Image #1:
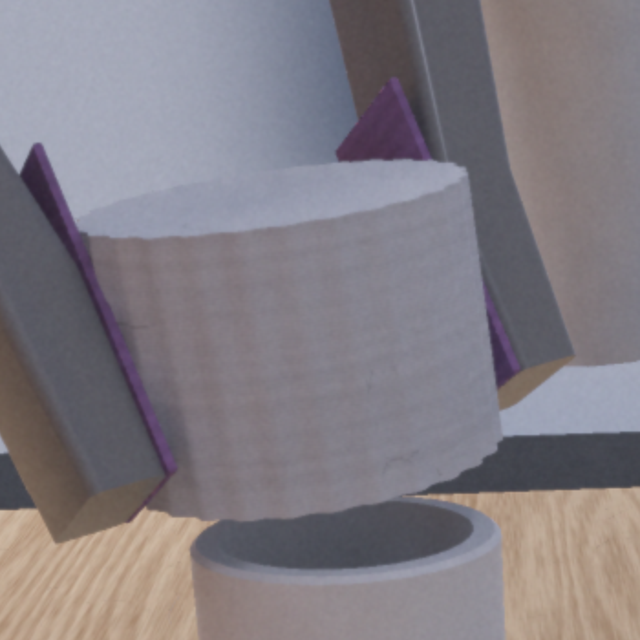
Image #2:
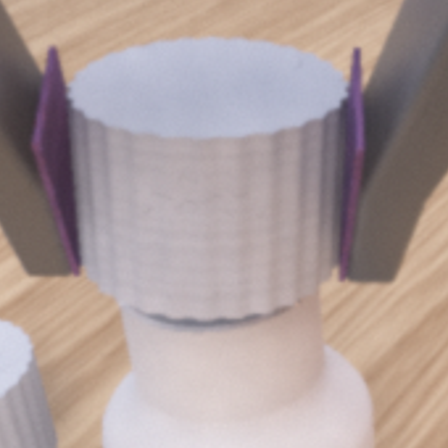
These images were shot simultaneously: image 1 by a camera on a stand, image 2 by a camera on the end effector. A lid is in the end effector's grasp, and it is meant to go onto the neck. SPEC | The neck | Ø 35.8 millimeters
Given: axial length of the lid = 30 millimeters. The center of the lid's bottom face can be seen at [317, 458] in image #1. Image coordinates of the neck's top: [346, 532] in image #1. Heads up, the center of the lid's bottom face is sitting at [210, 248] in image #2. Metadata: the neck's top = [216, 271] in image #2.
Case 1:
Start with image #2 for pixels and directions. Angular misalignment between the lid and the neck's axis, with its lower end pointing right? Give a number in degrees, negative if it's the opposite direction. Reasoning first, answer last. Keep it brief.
Lower end at [210, 248]
30 mm back along its center line: [207, 82]
If it were straight, that would be at [186, 82]
The difference has a component of 20.8 px right
At about 6.52 px/mm, that's 20.8 / 6.52 = 3.2 mm
Its top leans asin(3.2 / 30) = 6° that way, so its lower end points left
So: -6
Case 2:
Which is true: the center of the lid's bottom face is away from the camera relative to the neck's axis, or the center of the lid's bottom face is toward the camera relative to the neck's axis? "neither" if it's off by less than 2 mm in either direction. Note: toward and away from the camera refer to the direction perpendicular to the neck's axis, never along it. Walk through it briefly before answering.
Image #2: lower end at [210, 248], neck at [216, 271]
Image #1: lower end at [317, 458], neck at [346, 532]
Let g be the gap along the axis, d the offset away from image #2's camera, and s the offset to the right in image #2
s ≈ -0.5 mm
In image #2 it looks 4.0 mm out along the axis: 0.86 g + 0.51 d = 4.0
In image #1 it looks 8.8 mm out along the axis: 0.96 g - 0.21 d - 0.16 s = 8.8
Solving: g = 7.9 mm, d = -5.5 mm
So: Toward
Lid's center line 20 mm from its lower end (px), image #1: [287, 286]
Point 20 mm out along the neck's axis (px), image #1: [334, 359]
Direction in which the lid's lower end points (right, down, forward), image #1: [0.11, 0.91, 0.40]
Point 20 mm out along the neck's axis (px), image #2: [202, 170]
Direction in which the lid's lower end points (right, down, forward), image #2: [0.01, 0.76, 0.65]
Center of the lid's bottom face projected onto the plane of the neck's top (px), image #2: [215, 288]
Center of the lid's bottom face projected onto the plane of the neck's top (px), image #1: [322, 523]
